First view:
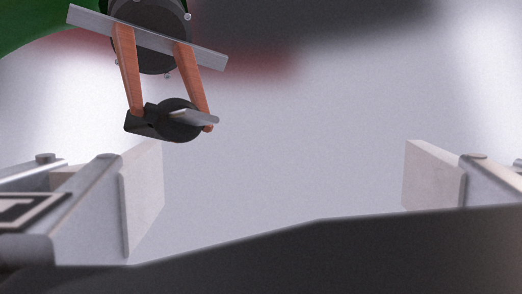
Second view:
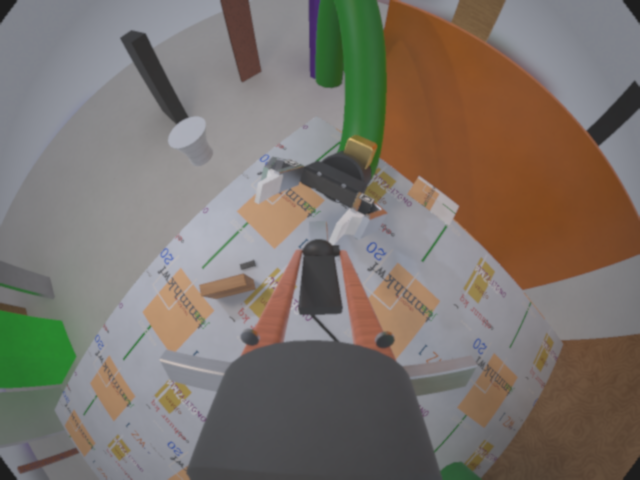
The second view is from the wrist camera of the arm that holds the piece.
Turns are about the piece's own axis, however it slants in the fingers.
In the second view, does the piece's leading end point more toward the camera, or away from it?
Away
